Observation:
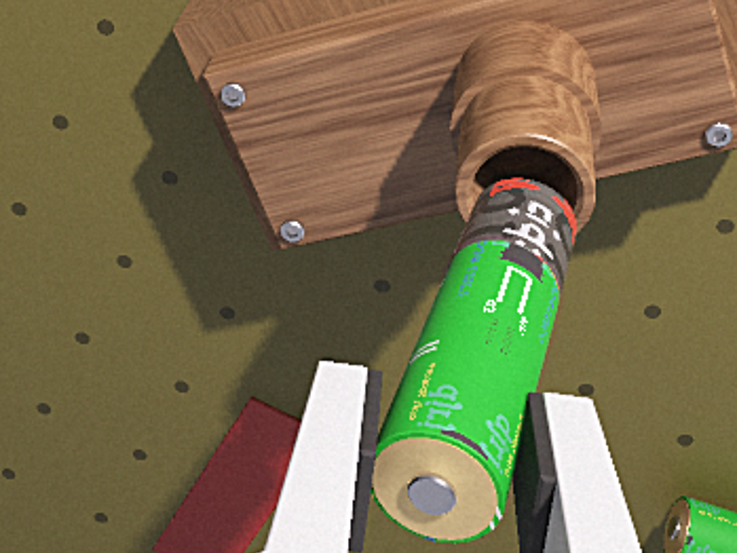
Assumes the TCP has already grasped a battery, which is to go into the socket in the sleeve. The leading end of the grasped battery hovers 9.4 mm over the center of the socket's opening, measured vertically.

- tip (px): x=523, y=223
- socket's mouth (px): x=524, y=195
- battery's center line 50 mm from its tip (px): x=459, y=412
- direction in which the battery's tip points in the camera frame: [0.30, -0.41, 0.86]
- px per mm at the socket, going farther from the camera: 4.7
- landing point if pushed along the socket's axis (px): x=524, y=193

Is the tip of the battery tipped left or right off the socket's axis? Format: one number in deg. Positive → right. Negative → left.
10

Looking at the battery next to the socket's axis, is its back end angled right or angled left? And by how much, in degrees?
left, 10 deg

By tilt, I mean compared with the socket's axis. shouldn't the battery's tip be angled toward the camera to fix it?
yes

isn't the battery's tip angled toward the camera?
no
